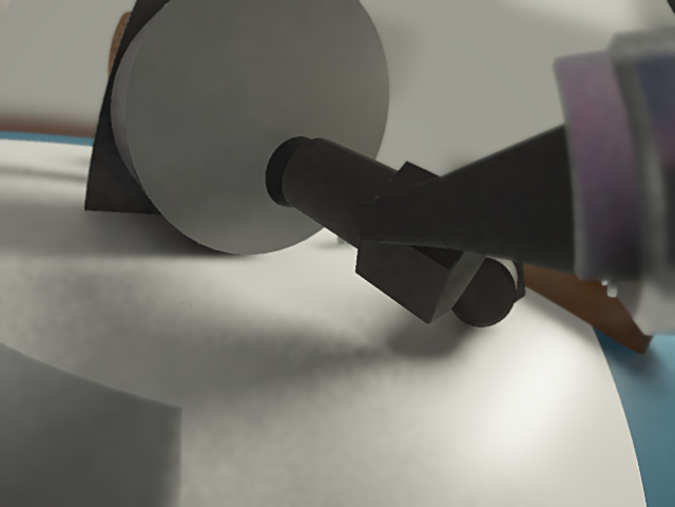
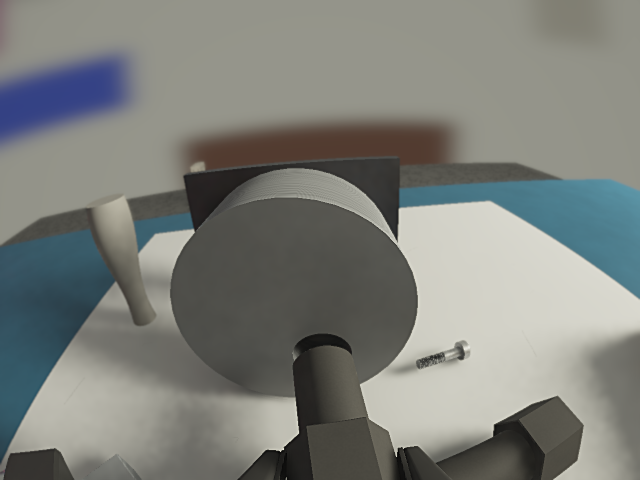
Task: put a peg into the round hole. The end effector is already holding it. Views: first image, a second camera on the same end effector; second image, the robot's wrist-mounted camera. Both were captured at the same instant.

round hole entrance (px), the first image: (296, 172)
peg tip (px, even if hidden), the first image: (308, 171)
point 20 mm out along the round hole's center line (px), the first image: (335, 187)
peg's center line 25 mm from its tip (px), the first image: (364, 202)
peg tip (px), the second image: (322, 361)
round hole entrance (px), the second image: (322, 355)
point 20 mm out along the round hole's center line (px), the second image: (323, 390)
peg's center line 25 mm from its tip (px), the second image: (331, 412)
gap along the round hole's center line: 5.8 mm
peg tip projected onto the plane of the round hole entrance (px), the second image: (322, 352)
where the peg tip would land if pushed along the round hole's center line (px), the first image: (298, 168)
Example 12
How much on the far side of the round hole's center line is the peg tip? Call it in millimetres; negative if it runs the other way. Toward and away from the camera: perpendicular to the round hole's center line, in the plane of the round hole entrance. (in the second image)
-1.8
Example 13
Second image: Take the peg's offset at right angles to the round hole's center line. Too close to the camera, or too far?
Too close.
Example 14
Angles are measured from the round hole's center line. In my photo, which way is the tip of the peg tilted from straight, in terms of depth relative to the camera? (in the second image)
Toward the camera
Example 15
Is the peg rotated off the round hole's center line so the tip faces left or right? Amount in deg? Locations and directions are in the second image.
7 degrees left
